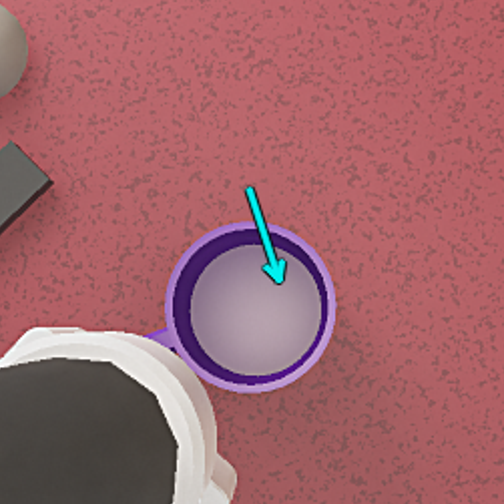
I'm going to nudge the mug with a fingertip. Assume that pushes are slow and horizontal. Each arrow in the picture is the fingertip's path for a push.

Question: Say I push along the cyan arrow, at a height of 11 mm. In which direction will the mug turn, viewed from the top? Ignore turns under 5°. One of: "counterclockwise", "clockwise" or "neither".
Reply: clockwise
